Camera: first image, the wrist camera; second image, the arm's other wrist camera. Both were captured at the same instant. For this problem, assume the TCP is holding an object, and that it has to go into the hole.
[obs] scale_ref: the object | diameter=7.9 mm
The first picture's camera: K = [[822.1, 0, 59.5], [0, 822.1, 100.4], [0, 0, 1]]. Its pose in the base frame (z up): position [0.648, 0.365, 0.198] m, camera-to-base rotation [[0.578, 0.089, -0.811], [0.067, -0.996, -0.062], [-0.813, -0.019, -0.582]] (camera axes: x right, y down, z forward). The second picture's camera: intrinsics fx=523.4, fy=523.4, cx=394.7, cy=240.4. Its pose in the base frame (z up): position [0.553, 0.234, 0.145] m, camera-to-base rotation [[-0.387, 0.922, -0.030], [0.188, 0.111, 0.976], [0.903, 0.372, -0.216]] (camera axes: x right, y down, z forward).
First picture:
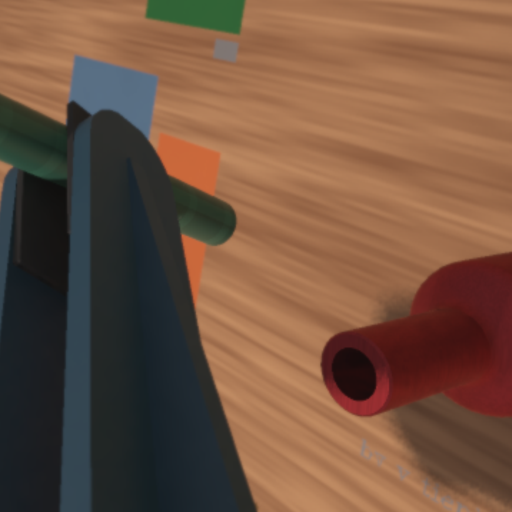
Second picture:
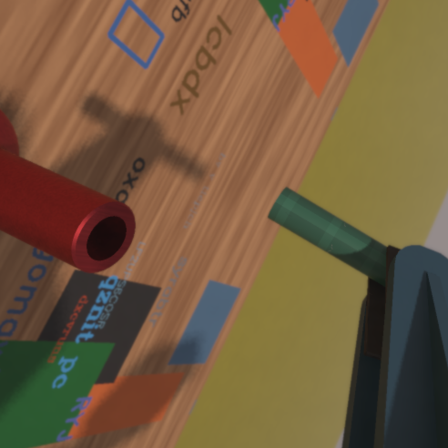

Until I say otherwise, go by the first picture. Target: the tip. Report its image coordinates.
[216, 222]

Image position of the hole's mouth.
[353, 374]

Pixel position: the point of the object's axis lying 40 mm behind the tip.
[61, 154]

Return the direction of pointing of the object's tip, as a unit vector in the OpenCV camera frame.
[0.66, 0.33, 0.68]

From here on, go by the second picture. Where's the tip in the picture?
[277, 202]

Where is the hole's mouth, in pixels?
[107, 238]

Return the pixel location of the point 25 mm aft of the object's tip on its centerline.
[376, 261]

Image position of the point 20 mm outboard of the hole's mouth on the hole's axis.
[199, 282]

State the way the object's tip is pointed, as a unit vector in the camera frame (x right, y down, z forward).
[-0.85, -0.51, -0.12]

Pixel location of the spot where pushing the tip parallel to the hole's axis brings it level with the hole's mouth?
[214, 176]

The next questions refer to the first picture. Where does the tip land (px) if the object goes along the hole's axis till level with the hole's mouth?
[279, 216]

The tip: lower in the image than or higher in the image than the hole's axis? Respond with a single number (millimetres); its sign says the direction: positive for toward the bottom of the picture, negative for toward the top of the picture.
-28.0

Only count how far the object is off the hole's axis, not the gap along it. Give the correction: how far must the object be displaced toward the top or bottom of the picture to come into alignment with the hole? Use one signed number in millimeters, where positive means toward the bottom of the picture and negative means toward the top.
+28.0 mm

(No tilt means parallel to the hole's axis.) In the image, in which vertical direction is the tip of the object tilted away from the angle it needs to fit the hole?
Down

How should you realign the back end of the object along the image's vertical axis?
Tilt it down

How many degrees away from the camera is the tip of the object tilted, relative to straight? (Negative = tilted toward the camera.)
16°

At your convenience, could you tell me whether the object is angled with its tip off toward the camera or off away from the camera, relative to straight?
Away

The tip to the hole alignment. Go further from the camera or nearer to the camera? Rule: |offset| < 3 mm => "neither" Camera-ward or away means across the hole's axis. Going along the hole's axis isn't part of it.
Nearer

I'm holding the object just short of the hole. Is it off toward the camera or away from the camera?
It's off away from the camera.

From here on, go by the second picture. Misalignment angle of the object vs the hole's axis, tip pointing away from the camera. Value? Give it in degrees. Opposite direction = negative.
-20
